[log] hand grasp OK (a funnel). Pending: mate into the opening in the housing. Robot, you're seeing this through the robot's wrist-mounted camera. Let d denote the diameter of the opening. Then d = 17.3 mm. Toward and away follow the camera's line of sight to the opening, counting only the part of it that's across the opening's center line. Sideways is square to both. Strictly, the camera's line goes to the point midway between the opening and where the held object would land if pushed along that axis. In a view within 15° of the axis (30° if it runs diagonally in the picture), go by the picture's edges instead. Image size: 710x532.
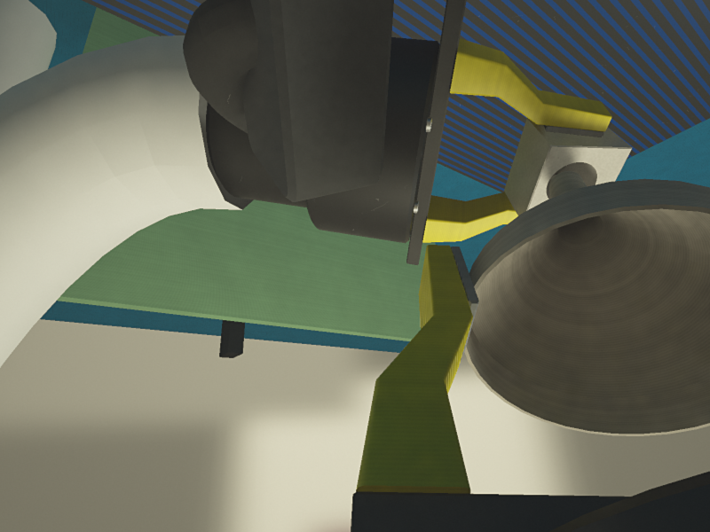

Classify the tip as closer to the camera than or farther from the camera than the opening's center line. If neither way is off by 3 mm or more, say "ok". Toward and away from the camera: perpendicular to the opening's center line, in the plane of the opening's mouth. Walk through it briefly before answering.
Tip at [565, 185], opening at [571, 184]
Gap along the axis ≈ 5.0 mm
Pushed straight in, it lands at [560, 178]
Its miss has a component of 11.5 px closer to the camera
Scale that way ≈ 2.2 px/mm
Offset = 11.5 / 2.2 = 5.2 mm
Final answer: Closer

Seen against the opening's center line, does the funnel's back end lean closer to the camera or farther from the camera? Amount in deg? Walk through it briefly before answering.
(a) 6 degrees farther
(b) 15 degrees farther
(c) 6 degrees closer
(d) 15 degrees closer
Tip at [565, 185]
50 mm back along its center line: [593, 268]
If it were straight, that would be at [646, 286]
The difference has a component of 34.5 px closer to the camera
At about 2.66 px/mm, that's 34.5 / 2.66 = 13.0 mm
Its back end leans asin(13.0 / 50) = 15° that way, so its tip points farther from the camera
Final answer: d

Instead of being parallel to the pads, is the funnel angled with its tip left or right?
Right

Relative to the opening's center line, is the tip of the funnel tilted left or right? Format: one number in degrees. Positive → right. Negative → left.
7
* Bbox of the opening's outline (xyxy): [546, 162, 597, 204]
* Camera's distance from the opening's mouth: 16.6 cm
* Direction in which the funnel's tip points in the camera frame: [0.27, -0.57, 0.78]
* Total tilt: 17 degrees
